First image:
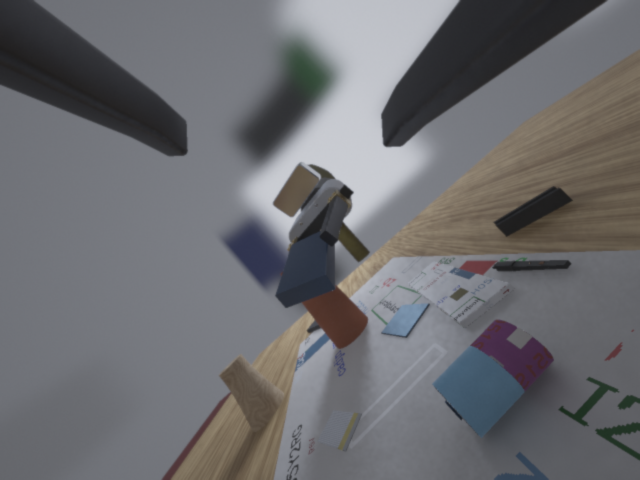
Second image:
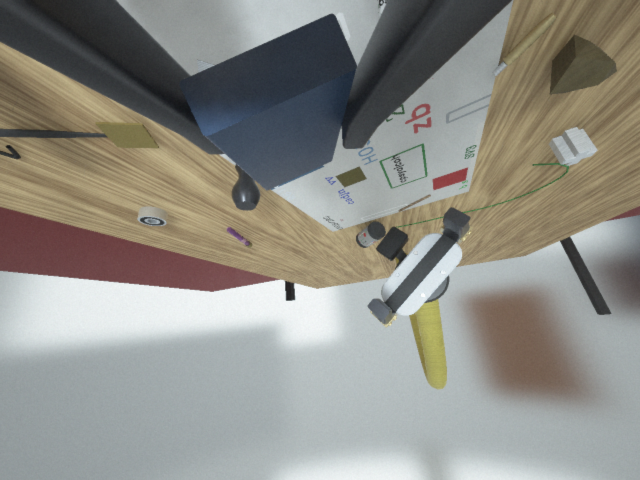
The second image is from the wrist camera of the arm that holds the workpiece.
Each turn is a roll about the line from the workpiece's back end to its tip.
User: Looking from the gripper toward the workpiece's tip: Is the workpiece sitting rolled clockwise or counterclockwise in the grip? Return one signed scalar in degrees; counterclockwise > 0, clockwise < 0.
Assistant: 22
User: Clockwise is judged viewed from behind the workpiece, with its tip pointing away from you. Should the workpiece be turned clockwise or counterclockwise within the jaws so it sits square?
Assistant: Clockwise
